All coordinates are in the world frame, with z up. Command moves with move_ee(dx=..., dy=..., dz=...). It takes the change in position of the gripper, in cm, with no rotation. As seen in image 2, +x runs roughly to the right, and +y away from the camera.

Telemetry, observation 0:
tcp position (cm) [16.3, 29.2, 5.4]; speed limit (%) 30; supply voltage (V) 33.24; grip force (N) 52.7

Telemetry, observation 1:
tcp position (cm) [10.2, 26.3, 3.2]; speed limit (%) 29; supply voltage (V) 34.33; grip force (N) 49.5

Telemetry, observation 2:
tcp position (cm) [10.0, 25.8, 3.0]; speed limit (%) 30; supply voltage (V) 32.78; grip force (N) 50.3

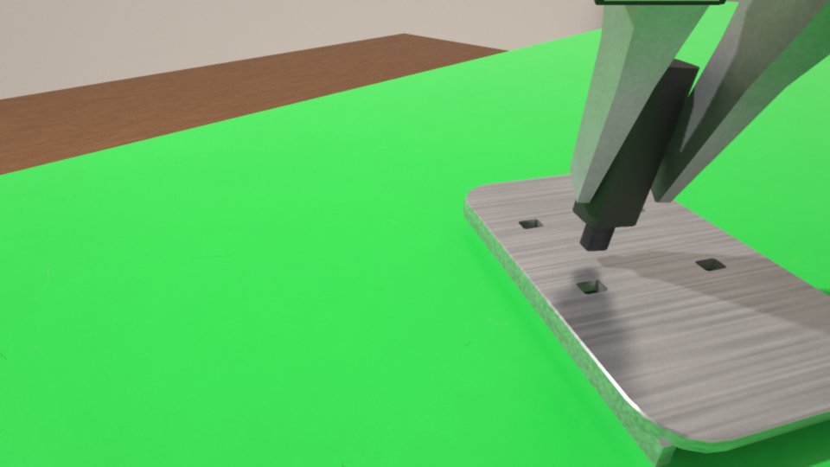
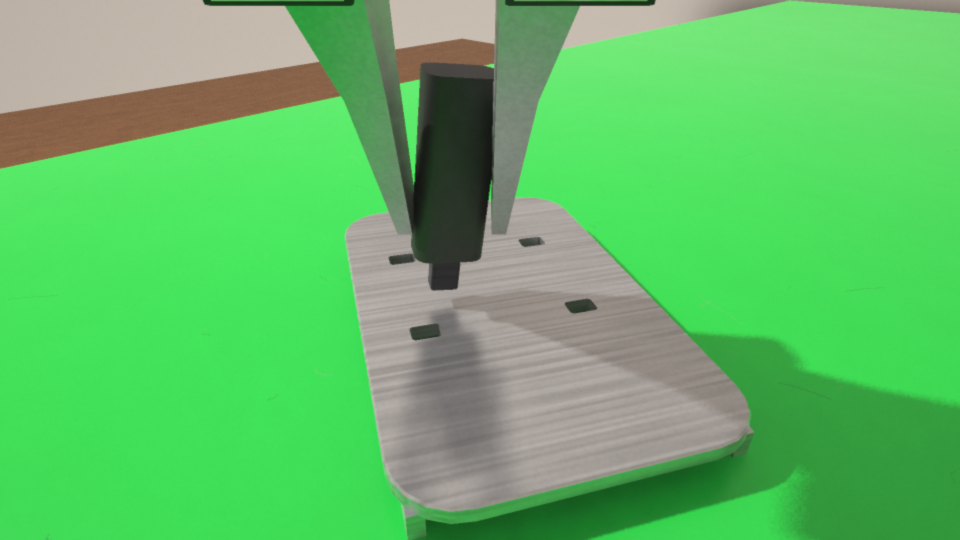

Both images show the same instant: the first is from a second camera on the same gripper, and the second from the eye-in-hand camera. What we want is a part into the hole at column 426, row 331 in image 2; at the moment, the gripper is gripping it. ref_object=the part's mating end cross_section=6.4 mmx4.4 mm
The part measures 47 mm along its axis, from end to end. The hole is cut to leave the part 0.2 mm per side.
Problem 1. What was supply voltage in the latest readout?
32.78 V
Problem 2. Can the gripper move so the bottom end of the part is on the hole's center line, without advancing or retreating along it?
move_ee(dx=-0.2, dy=-1.2, dz=0.0)
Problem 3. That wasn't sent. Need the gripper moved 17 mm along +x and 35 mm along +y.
move_ee(dx=1.7, dy=3.5, dz=0.0)
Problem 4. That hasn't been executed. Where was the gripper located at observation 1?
[10.2, 26.3, 3.2]
